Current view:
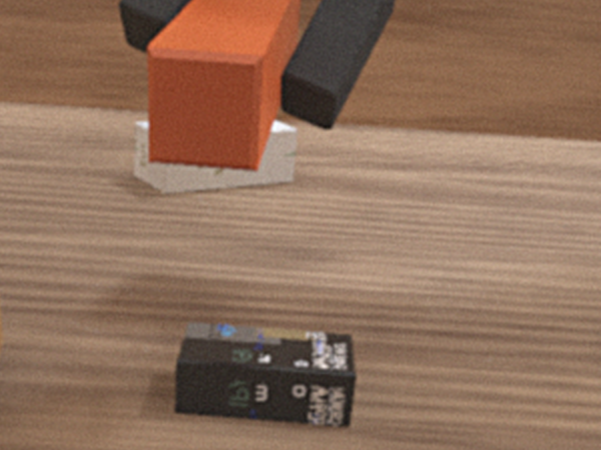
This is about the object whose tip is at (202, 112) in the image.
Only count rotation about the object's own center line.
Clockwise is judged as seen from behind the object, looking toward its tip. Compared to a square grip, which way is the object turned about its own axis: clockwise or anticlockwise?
Clockwise
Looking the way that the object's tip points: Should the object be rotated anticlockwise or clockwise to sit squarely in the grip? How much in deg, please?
15 degrees anticlockwise
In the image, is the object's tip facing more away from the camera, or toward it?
Toward
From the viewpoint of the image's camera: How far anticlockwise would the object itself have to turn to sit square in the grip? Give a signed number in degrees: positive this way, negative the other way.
-15
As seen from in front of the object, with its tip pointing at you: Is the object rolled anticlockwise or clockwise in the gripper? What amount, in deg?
15 degrees anticlockwise
